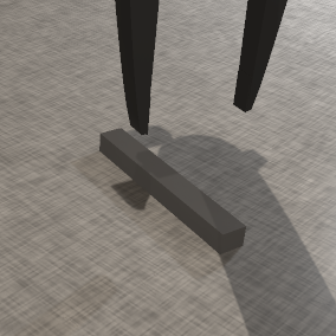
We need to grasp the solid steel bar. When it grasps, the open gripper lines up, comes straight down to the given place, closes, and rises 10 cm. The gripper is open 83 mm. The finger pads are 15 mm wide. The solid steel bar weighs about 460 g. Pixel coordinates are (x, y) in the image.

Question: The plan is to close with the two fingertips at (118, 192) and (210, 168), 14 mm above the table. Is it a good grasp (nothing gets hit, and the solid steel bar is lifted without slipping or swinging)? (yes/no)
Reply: yes
